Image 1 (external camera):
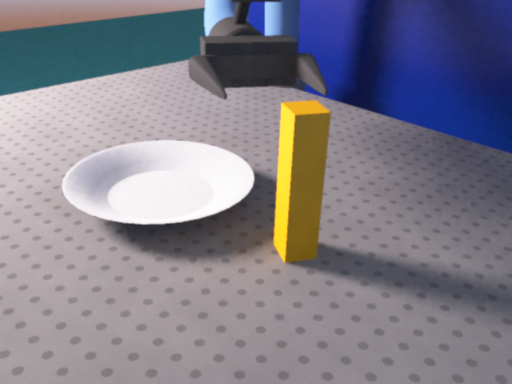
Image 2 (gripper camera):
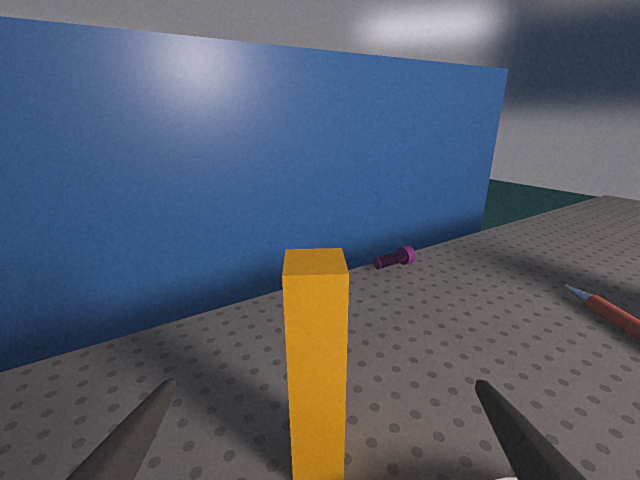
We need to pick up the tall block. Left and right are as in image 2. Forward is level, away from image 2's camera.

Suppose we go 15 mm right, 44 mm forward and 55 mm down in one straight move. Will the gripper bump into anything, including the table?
No.
